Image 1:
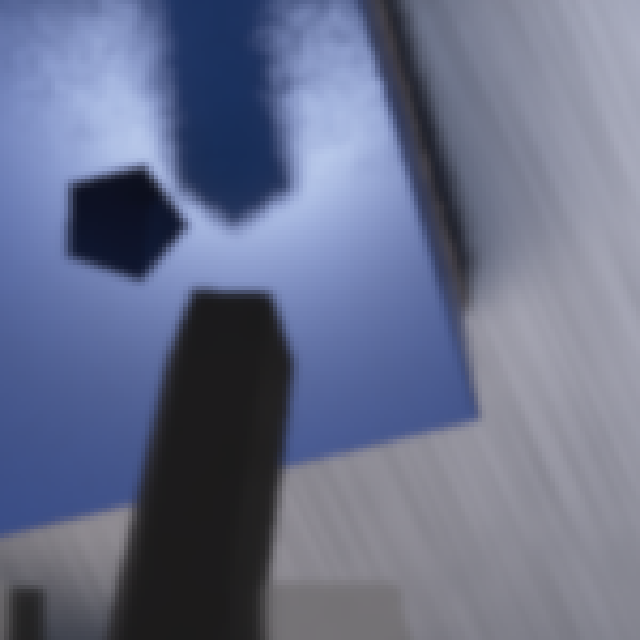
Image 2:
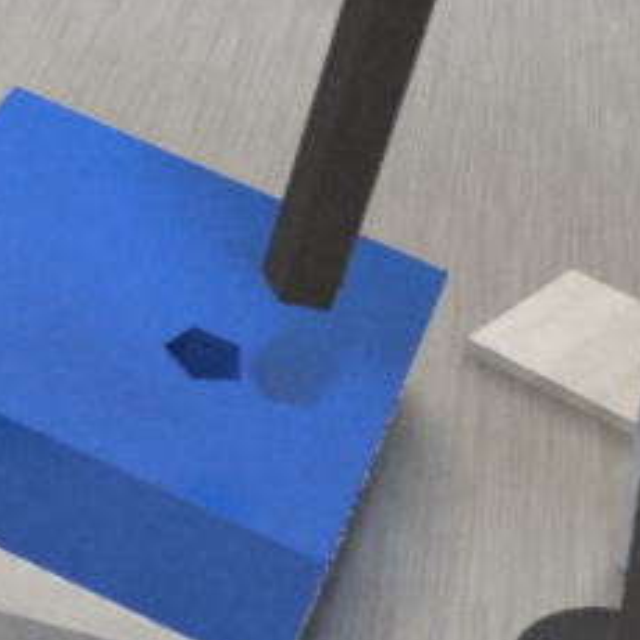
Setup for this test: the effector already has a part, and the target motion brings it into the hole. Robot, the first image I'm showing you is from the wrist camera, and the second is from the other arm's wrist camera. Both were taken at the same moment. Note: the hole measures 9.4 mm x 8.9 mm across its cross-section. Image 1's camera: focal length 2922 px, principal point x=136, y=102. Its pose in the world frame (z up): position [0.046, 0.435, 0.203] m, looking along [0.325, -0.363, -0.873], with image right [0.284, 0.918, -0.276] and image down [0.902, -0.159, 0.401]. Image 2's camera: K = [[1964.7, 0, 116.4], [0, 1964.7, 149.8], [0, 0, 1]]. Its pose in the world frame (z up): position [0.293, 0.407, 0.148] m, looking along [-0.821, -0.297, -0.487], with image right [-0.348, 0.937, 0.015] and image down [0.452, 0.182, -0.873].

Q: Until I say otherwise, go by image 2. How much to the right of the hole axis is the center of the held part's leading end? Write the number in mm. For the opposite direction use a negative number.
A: 6.9
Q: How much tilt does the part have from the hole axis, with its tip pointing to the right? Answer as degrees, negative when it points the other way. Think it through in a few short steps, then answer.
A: Tip at x=301, y=287
30 mm back along its center line: x=381, y=37
If it were straight, that would be at x=395, y=47
The difference has a component of 16.1 px to the left
At about 10.53 px/mm, that's 16.1 / 10.53 = 1.5 mm
Its rear end leans asin(1.5 / 30) = 3° that way, so its tip points to the right
=> 3
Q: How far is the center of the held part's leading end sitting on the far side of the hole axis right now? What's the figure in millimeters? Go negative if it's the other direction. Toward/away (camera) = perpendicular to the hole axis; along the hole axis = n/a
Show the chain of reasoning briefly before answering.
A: Image 2: tip at x=301, y=287, hole at x=206, y=355
Image 1: tip at x=231, y=339, hole at x=122, y=222
Let g be the gap along the axis, d the offset away from image 2's camera, and s the offset to the right in image 2
s ≈ 6.9 mm
In image 2 it looks 10.0 mm out along the axis: 0.79 g + 0.61 d - 0.01 s = 10.0
In image 1 it looks 6.9 mm out along the axis: 0.39 g - 0.81 d - 0.43 s = 6.9
Solving: g = 16.1 mm, d = -4.4 mm
=> -4.4
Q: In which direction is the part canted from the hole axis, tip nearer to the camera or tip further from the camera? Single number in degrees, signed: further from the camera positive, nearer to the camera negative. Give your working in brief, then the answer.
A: If it were straight, the part would be seen about 55° from end-on
It's seen about 57° from end-on
Its rear end leans 57 - 55 = 2° further from the camera, so its tip points nearer to the camera
=> -2
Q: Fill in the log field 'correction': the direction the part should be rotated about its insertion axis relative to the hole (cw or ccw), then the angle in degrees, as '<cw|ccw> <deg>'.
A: ccw 17
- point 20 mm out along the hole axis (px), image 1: x=108, y=340
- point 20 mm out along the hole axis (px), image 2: x=258, y=213
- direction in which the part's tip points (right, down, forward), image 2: [-0.21, 0.83, 0.51]
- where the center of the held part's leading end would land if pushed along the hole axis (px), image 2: x=257, y=401
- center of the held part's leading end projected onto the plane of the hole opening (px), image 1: x=233, y=243
